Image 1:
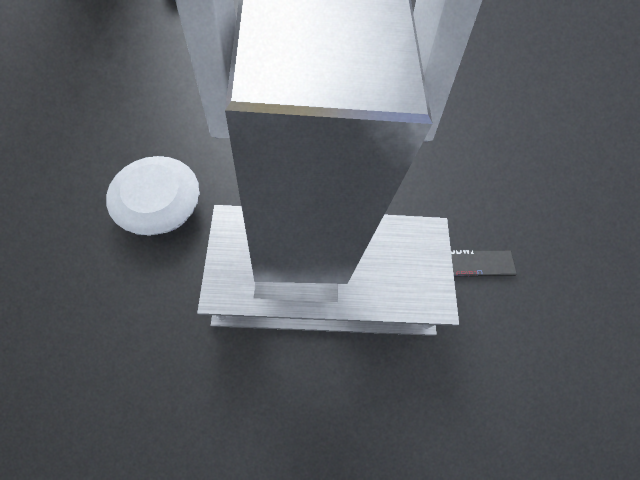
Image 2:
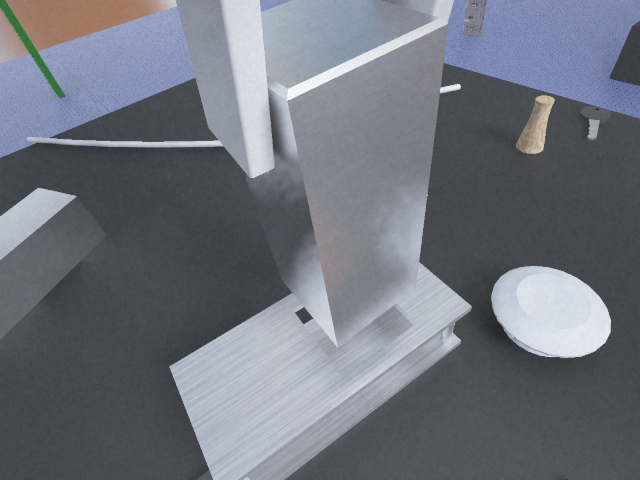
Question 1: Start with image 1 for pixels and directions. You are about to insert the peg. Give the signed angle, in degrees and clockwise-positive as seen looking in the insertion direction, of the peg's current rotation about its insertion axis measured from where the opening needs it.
-2°
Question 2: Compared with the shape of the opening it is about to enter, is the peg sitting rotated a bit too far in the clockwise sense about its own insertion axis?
No
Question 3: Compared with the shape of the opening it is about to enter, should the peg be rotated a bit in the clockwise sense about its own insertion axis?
Yes
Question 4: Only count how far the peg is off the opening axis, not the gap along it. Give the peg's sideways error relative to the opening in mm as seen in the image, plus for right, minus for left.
+1.3 mm
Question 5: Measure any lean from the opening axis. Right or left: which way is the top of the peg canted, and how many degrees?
Right, 2 degrees
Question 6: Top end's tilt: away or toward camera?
away
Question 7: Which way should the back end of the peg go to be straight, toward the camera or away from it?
Toward the camera, by 2°.
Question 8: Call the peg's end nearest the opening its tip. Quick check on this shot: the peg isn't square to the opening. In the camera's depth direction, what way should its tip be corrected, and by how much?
Away from the camera, 2°
